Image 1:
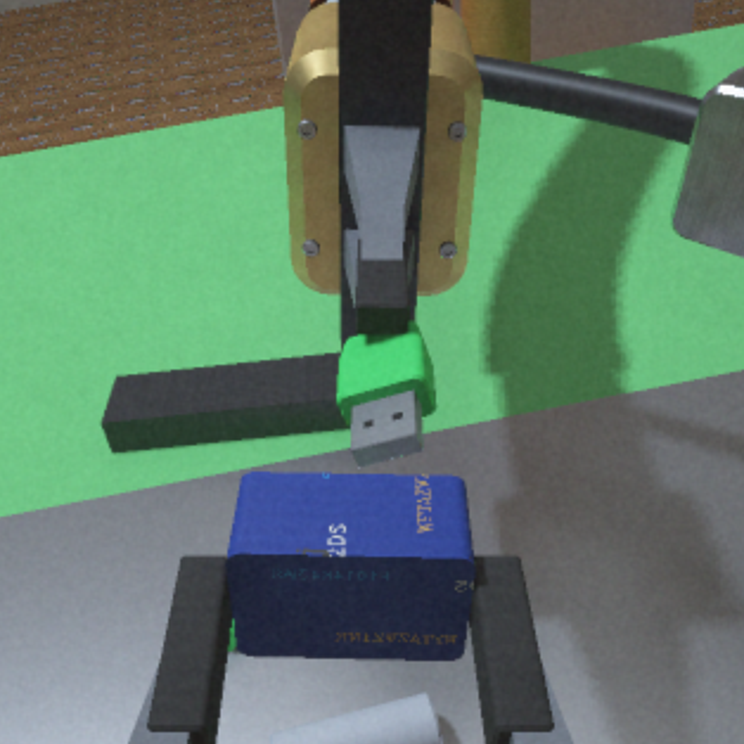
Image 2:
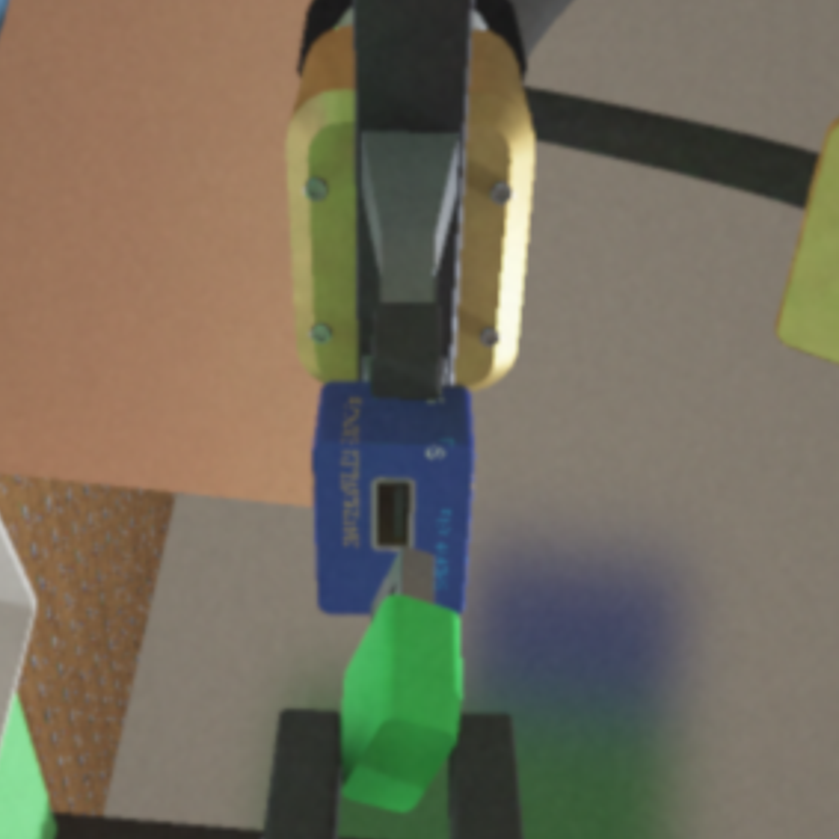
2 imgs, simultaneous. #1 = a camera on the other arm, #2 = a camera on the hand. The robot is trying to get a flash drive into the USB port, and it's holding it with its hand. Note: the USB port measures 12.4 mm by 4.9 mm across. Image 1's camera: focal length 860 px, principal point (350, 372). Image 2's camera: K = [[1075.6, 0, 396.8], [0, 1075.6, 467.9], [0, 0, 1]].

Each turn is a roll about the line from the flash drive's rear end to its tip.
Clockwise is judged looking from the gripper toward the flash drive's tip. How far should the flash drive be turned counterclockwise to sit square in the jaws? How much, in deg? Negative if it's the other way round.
21
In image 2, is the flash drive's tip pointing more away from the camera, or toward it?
Away
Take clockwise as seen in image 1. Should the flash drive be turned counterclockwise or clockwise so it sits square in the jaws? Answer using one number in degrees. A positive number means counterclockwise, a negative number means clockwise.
-21
